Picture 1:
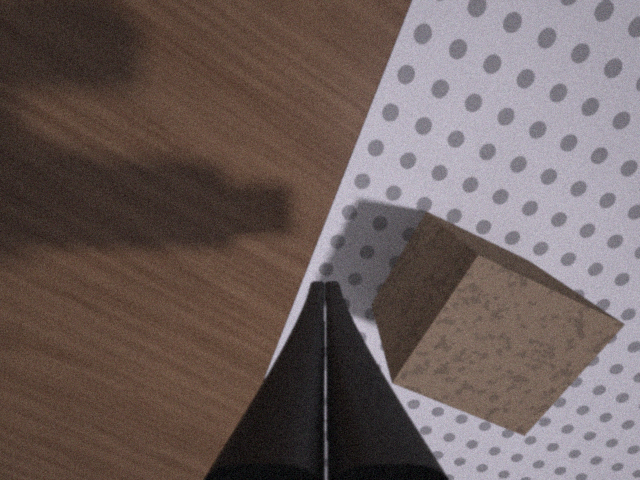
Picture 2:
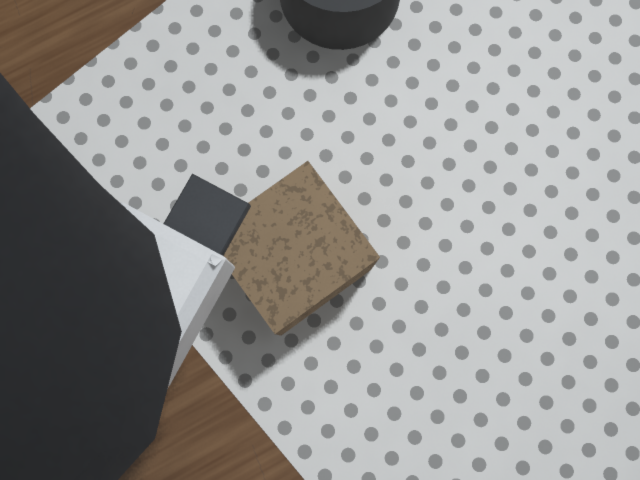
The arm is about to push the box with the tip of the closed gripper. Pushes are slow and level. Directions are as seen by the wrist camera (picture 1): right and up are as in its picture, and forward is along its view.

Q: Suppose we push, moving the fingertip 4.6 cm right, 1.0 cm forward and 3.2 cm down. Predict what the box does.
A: It slides, and turns counterclockwise by about 20° (seen from above).

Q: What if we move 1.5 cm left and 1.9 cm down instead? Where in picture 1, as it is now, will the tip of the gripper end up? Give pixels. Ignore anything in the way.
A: (283, 339)
